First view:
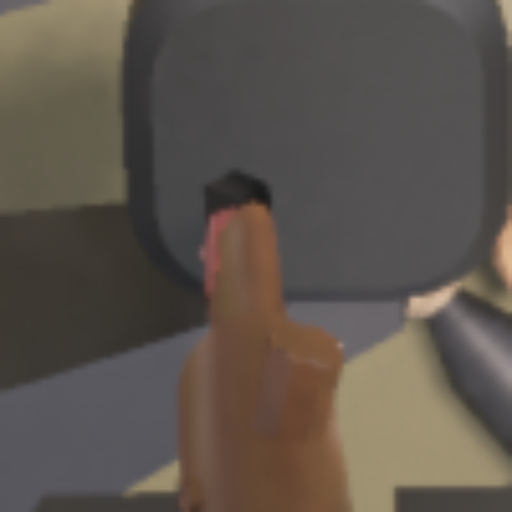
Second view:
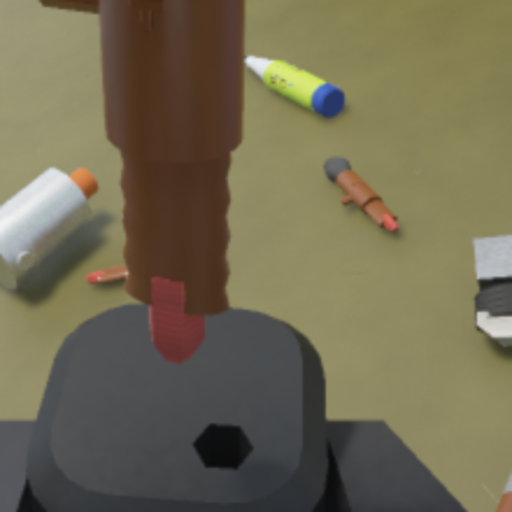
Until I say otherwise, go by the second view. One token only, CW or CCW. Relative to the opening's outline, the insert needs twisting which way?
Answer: CCW
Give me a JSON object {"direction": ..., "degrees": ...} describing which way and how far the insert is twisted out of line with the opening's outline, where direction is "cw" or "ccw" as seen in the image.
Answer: {"direction": "cw", "degrees": 14.4}
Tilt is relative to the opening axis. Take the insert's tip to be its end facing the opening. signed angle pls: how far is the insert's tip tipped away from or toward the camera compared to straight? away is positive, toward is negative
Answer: -3.0°
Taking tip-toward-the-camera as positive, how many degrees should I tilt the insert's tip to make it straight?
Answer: -3.0 degrees
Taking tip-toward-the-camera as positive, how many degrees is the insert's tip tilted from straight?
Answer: 3.0 degrees
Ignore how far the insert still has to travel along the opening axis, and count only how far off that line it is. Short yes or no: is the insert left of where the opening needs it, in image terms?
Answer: Yes
